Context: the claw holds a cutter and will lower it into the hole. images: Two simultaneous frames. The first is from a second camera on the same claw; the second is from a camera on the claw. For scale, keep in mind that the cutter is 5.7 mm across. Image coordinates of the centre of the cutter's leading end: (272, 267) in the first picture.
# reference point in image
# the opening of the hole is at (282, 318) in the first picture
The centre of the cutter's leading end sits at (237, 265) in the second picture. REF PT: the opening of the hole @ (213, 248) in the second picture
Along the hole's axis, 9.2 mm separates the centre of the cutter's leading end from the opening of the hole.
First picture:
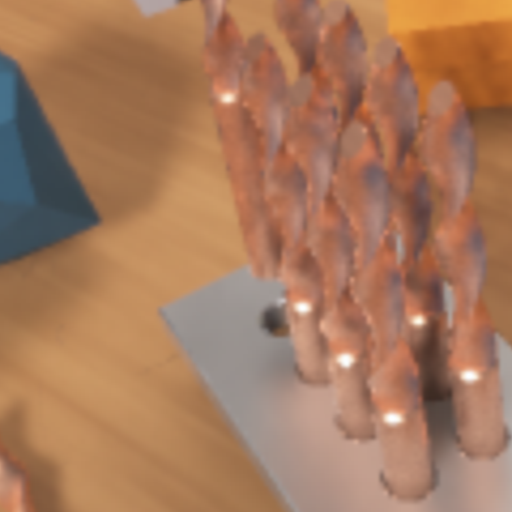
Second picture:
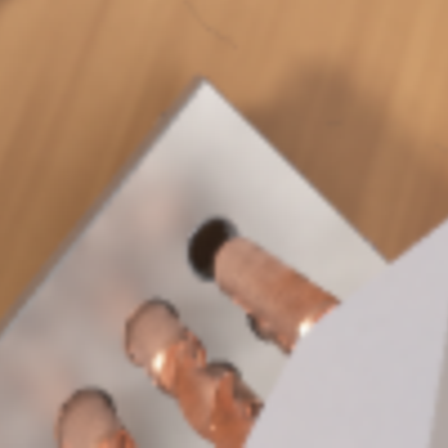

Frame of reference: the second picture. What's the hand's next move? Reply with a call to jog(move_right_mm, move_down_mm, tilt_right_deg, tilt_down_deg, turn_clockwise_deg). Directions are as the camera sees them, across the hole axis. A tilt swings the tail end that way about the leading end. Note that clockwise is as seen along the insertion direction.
jog(-0.1, 0.0, 0, 0, 0)

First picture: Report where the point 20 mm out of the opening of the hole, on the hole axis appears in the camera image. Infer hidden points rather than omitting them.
(258, 207)

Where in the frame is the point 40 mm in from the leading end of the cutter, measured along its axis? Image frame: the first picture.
(216, 17)

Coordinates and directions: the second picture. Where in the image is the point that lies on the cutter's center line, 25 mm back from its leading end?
(311, 321)

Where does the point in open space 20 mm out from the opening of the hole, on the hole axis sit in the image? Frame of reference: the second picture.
(265, 288)

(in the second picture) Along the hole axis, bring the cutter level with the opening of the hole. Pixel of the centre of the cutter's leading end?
(214, 248)

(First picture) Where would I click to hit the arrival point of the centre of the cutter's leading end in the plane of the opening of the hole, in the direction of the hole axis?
(283, 317)
